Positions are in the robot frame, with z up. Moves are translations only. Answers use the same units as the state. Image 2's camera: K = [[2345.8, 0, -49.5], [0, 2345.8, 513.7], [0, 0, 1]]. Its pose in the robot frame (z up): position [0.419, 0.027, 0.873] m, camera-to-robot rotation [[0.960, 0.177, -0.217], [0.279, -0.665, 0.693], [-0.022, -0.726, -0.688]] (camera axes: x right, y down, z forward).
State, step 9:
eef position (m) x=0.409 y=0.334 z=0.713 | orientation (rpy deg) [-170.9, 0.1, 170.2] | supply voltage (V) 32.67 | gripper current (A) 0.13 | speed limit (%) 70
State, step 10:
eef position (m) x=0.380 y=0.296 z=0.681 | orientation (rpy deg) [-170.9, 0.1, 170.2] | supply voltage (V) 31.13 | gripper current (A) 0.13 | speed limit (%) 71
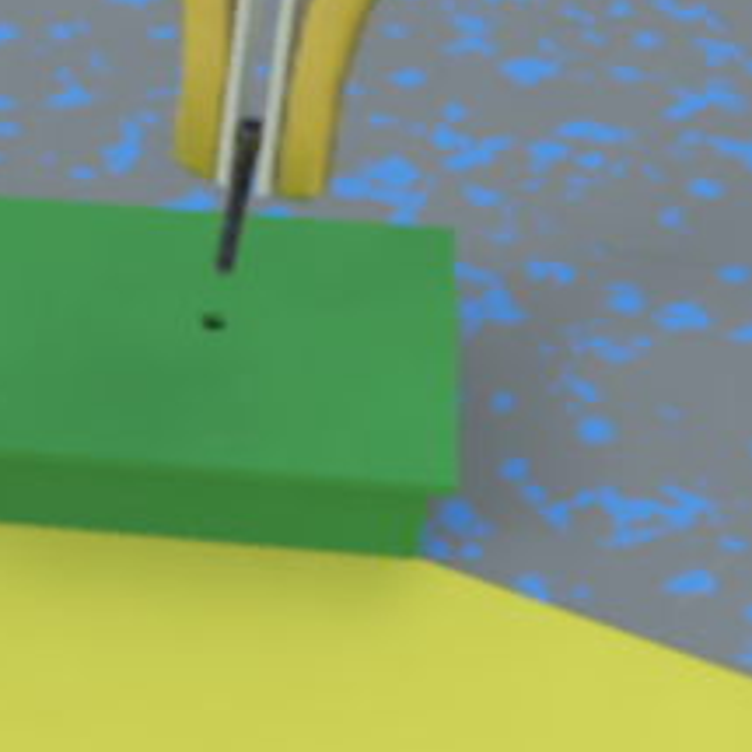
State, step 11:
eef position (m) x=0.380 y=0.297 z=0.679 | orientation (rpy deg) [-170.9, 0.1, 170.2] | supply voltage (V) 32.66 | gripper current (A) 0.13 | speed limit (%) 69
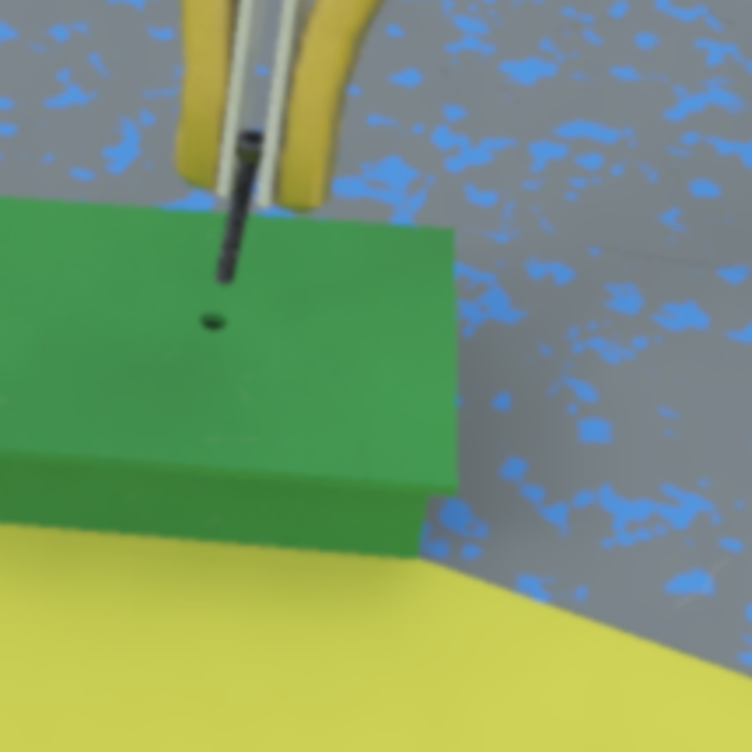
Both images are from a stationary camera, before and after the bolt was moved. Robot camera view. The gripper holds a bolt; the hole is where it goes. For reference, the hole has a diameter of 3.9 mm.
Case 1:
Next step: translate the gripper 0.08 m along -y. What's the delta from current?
x=0.000 y=-0.080 z=0.000
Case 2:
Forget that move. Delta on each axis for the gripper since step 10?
x=0.000 y=0.001 z=-0.002
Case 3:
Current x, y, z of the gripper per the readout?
x=0.380 y=0.297 z=0.679
